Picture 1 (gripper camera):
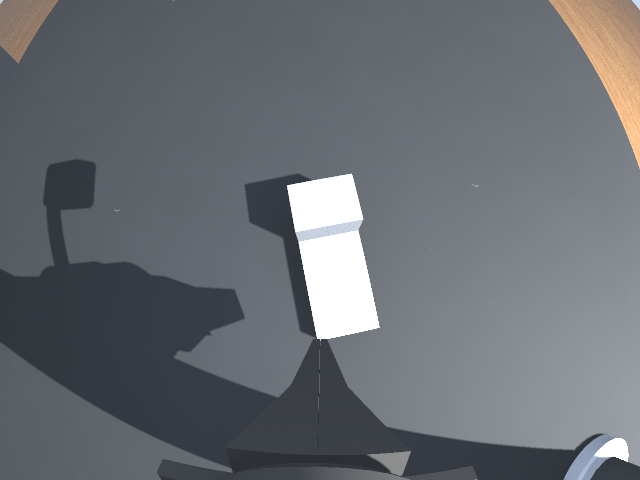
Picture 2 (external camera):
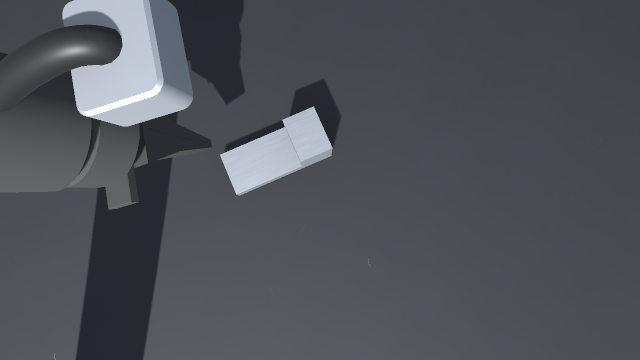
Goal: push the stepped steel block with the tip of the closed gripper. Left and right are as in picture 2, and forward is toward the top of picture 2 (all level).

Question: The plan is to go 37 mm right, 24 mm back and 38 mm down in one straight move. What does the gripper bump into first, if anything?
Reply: Nothing
